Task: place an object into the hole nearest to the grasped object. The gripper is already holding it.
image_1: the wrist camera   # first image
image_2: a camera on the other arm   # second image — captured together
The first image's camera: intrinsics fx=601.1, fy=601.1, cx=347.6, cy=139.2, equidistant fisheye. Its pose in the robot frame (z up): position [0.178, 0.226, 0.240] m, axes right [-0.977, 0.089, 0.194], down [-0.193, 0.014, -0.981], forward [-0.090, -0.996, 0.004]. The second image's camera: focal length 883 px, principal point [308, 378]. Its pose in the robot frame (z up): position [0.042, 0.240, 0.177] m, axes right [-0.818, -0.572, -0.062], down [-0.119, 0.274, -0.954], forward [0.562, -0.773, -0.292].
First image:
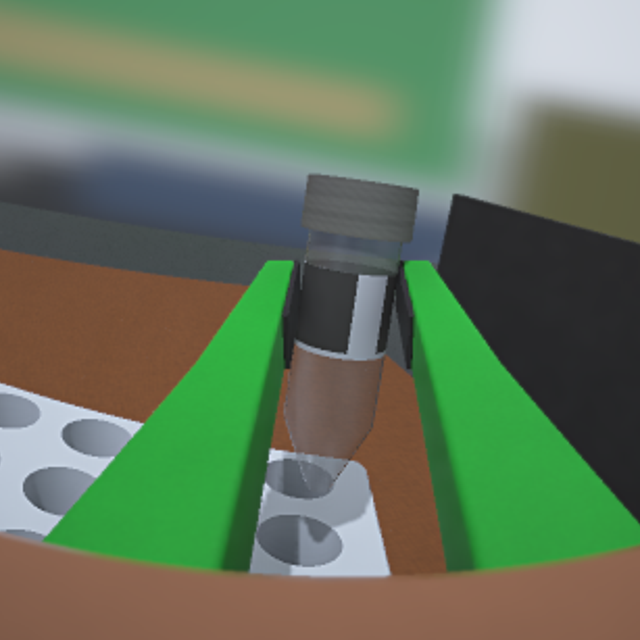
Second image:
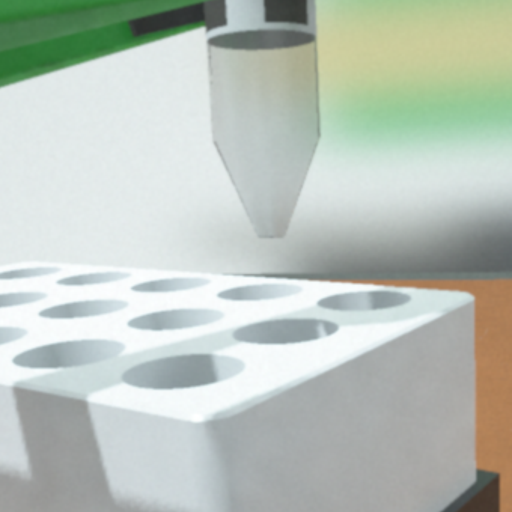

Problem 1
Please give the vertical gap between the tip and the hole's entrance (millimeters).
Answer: 21.3
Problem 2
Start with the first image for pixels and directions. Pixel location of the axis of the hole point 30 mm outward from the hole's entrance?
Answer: [319, 452]
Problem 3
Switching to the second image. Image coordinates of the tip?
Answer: [271, 237]
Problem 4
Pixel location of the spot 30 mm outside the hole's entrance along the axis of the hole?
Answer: [275, 193]
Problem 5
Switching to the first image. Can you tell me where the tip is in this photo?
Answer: [317, 487]
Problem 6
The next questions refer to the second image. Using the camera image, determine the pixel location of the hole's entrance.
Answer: [285, 330]
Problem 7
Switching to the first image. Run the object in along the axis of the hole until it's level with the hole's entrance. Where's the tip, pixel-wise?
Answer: [303, 548]
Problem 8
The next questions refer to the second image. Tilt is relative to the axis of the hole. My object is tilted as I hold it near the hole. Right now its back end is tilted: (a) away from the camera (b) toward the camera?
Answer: a
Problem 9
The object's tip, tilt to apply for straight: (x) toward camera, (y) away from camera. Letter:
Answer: y
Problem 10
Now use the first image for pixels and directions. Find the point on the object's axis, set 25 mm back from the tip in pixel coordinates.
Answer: [331, 400]
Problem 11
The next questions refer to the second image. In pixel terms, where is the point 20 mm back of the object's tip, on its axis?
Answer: [266, 138]
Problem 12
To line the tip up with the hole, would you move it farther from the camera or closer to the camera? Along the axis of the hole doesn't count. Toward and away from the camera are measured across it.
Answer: farther
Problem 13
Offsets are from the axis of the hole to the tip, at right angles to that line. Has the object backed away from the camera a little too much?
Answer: No
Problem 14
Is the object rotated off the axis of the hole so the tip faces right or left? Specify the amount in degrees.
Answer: 1.5° left
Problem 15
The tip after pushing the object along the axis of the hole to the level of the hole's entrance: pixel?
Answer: [278, 335]
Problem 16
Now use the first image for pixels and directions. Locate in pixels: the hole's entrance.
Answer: [299, 539]
